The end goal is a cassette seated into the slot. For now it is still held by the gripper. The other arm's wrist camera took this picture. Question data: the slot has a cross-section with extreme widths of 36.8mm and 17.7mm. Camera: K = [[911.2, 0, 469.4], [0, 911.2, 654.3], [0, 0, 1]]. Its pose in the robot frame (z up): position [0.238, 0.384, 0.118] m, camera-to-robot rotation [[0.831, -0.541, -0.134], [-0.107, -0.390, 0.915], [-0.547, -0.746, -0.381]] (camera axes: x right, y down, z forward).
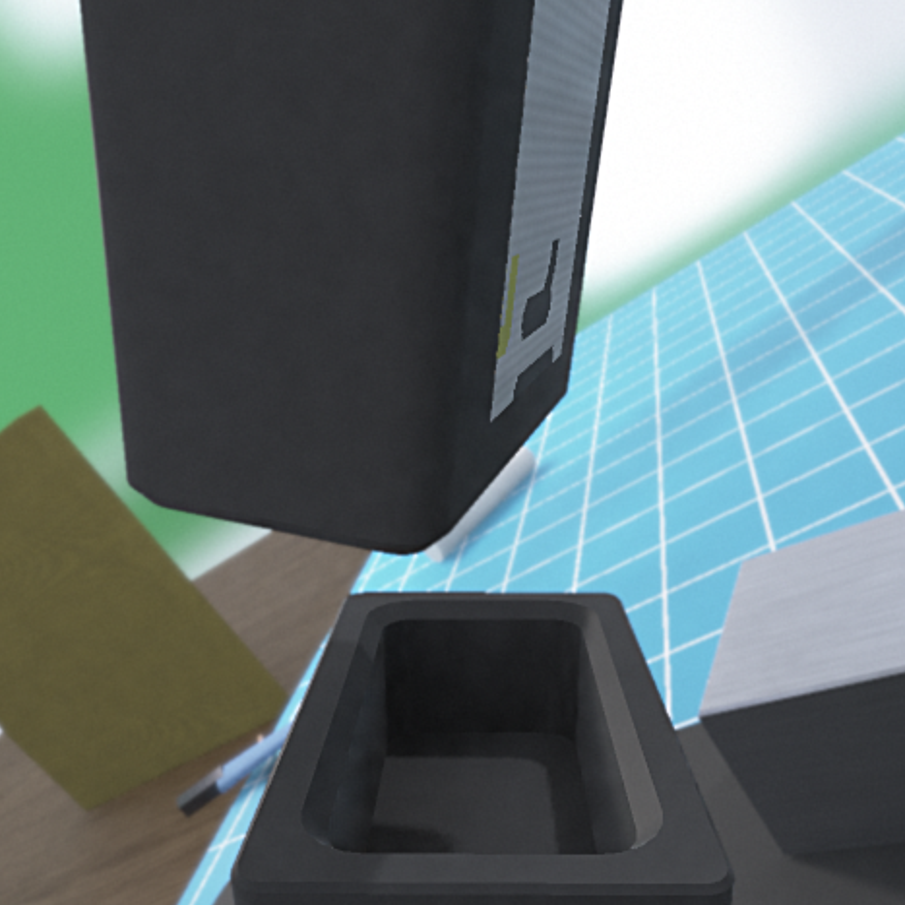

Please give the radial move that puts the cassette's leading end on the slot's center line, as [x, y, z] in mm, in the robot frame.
[4.8, -0.9, -3.1]
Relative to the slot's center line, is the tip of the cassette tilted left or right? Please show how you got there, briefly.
Tip at (393, 440)
20 mm back along its center line: (411, 77)
If it were straight, that would be at (380, 80)
The difference has a component of 33.5 px right
At about 18.18 px/mm, that's 33.5 / 18.18 = 1.8 mm
Its tail end leans asin(1.8 / 20) = 5° that way, so its tip points left
Answer: left
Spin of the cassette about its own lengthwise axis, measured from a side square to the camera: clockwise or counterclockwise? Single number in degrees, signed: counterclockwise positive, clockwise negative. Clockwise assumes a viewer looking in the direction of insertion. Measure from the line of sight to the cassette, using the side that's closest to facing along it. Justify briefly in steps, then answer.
Across its tip, its midline runs from (287, 421) to (504, 460)
Square to the camera, that would run from (276, 431) to (507, 448)
So it's rolled about 19° clockwise
Answer: -19
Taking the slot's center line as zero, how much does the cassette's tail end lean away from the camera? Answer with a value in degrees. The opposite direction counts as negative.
-7
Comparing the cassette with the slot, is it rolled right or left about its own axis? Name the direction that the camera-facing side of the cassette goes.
left
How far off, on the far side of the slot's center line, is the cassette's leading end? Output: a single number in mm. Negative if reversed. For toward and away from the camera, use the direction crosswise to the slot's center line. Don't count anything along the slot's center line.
0.5
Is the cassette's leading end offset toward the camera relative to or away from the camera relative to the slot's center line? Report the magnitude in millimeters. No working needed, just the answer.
away, 0.5 mm
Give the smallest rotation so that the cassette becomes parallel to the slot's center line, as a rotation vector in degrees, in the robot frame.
[-6, -5, 4]
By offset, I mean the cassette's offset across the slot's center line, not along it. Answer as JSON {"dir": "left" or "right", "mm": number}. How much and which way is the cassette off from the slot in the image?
{"dir": "left", "mm": 5.8}
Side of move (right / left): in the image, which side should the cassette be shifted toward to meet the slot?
Right
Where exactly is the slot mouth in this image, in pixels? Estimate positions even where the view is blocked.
(481, 692)
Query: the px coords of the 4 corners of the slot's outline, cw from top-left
(384, 604), (579, 605), (646, 840), (317, 838)
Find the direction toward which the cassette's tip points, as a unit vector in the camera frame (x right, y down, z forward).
[-0.09, 0.86, 0.50]
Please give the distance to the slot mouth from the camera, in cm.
6.6 cm
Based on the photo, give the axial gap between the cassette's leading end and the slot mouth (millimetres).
18.0 mm
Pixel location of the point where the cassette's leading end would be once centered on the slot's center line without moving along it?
(482, 440)
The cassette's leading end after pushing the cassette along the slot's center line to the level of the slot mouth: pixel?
(402, 690)
